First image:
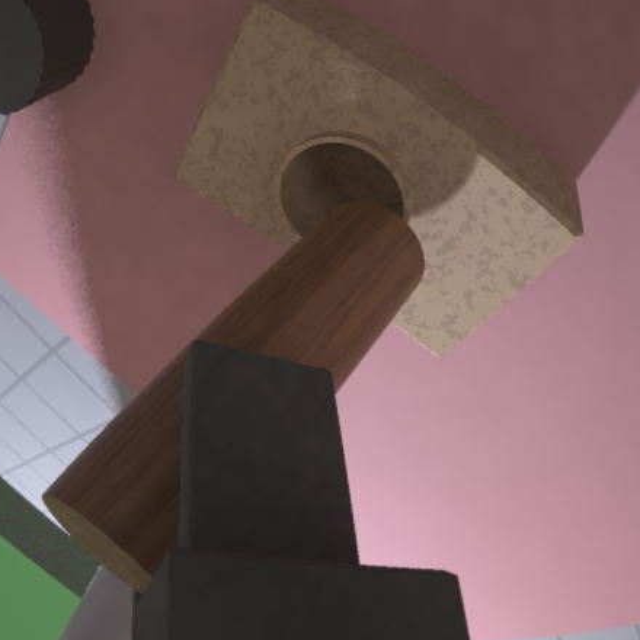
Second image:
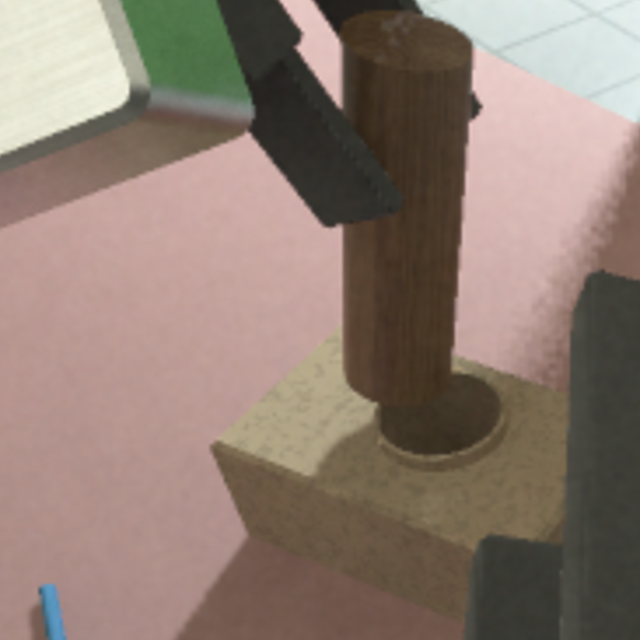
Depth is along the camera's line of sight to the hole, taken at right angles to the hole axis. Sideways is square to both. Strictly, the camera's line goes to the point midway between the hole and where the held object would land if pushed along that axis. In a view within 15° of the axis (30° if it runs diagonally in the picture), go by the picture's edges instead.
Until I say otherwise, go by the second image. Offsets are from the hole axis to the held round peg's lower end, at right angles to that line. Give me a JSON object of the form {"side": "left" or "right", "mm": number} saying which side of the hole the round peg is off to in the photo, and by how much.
{"side": "left", "mm": 7.4}
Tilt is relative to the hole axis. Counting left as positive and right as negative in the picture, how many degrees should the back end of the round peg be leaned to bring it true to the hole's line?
12°
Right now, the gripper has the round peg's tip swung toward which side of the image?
Left
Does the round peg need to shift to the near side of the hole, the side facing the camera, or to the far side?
near
